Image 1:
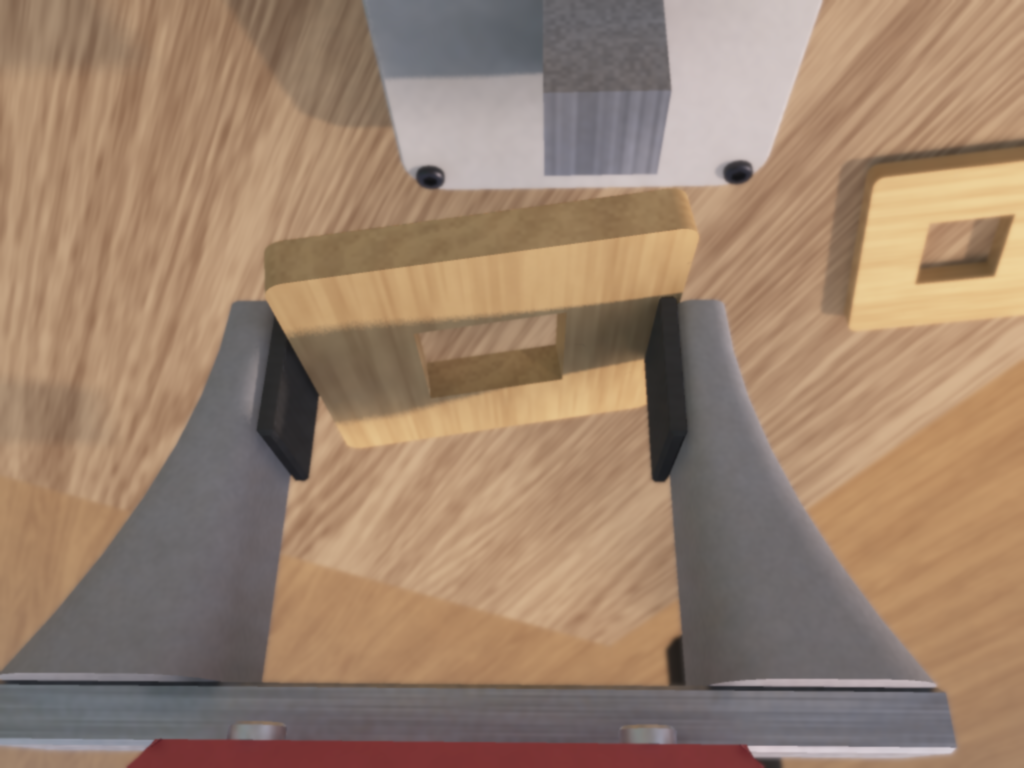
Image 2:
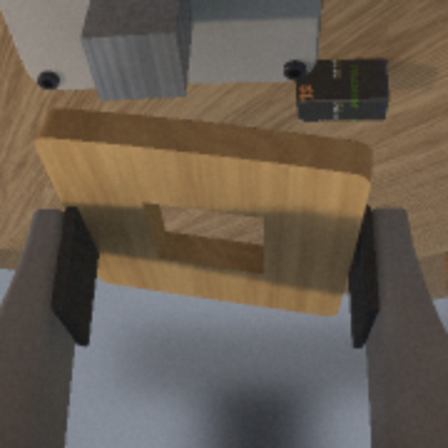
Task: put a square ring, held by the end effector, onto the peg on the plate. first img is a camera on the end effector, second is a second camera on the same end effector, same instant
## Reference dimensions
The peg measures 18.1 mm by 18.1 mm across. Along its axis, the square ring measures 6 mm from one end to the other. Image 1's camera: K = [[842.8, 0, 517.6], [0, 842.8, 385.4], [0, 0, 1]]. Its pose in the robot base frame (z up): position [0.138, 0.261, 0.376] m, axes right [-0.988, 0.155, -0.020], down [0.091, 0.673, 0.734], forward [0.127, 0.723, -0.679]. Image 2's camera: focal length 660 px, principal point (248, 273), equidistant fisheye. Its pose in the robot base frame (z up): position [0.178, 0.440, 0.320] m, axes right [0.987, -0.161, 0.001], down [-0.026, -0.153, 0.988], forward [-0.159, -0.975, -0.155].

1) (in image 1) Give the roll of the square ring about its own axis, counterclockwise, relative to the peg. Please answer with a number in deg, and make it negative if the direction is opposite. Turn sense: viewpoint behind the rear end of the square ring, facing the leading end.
-1
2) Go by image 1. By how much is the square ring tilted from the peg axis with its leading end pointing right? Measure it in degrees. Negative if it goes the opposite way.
-9
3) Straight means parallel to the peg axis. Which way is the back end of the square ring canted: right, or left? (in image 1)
It's canted right.
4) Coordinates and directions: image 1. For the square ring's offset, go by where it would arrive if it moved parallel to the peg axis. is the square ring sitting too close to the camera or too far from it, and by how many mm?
too close to the camera, 1.2 mm
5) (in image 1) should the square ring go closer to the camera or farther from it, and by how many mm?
farther from the camera, 1.2 mm
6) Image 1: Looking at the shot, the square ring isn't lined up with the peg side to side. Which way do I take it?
Right
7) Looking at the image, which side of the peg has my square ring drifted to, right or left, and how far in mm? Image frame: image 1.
Left, 16.6 mm
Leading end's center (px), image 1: (488, 320)
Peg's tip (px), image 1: (603, 136)
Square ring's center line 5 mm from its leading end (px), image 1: (493, 353)
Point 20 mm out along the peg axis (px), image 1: (608, 246)
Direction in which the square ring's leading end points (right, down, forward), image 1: [-0.15, -0.89, 0.43]
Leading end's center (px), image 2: (213, 210)
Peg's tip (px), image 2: (135, 68)
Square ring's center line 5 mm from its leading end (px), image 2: (207, 236)
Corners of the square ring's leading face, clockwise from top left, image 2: (43, 105), (375, 142), (340, 291), (108, 257)
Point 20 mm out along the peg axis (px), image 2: (122, 149)
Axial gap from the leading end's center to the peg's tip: 32.4 mm
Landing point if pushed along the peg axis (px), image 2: (220, 69)
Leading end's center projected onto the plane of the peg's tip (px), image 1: (493, 132)
